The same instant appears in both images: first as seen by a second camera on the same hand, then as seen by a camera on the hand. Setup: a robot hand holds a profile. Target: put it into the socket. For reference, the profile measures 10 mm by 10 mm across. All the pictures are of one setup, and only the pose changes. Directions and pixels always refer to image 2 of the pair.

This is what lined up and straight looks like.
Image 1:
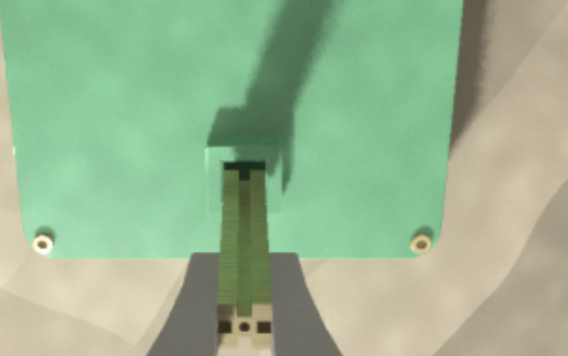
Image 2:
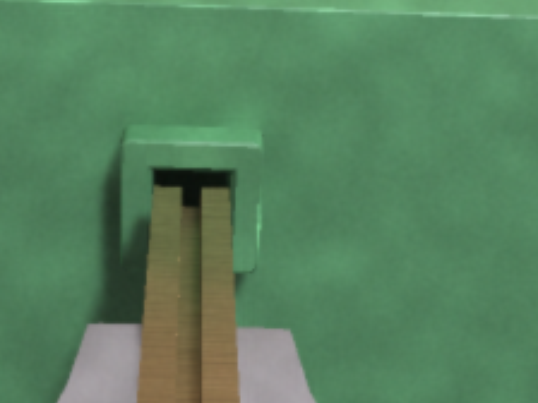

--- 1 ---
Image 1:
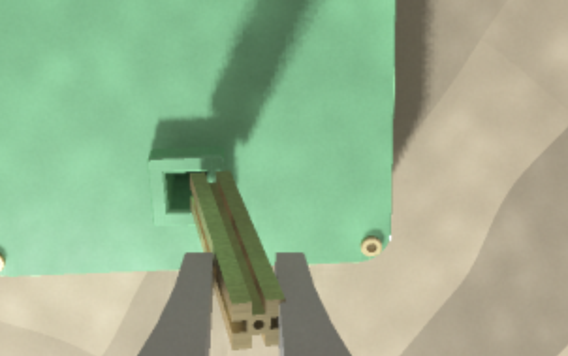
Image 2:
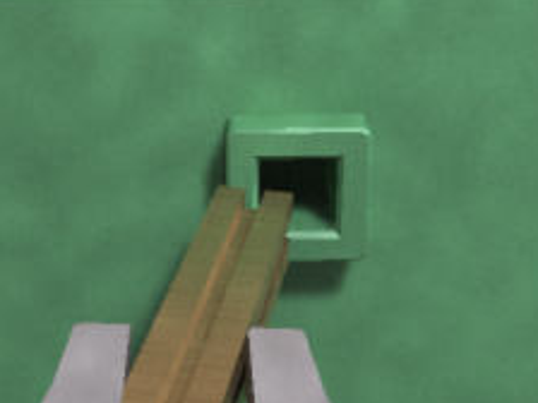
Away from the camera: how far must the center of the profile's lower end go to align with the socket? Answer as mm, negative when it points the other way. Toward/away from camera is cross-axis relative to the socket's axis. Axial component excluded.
-1.3
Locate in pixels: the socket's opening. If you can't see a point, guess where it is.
(297, 197)
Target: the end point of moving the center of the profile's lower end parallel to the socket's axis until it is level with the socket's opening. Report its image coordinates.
(252, 212)

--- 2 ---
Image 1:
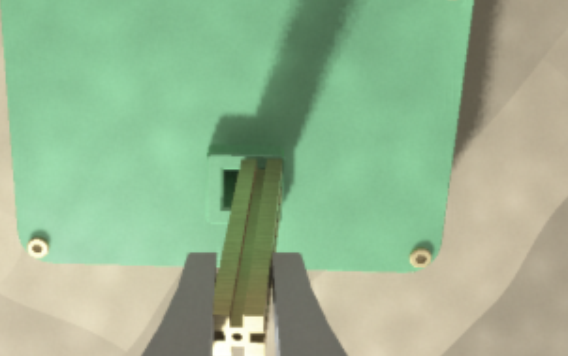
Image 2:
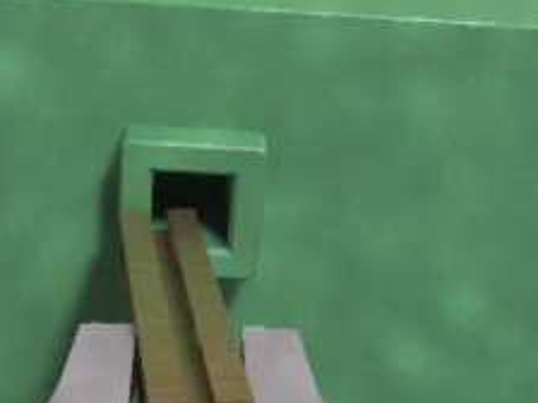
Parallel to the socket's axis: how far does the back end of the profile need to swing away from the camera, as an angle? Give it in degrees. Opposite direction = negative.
5.6
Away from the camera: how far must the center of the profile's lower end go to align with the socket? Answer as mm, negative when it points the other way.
-4.4
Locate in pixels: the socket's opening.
(190, 212)
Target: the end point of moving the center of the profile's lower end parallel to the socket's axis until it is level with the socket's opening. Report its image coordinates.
(157, 241)
